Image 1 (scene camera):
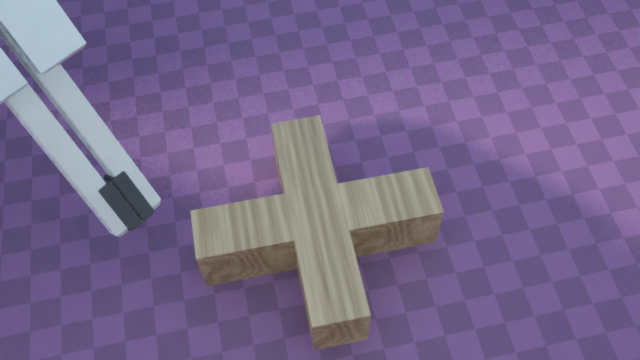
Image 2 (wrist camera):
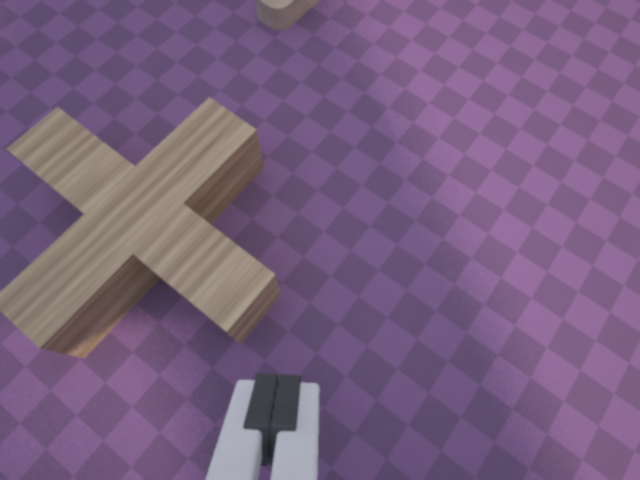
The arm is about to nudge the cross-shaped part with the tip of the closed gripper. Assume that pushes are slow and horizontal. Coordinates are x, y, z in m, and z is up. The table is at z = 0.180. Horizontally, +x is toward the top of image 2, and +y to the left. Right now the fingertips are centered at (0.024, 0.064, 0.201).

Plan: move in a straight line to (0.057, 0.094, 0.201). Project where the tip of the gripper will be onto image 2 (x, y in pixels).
(188, 281)

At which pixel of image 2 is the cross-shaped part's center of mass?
(148, 224)

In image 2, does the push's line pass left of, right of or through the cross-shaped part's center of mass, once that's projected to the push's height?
Through it

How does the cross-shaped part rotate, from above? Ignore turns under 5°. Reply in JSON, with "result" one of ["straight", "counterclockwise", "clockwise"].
{"result": "straight"}
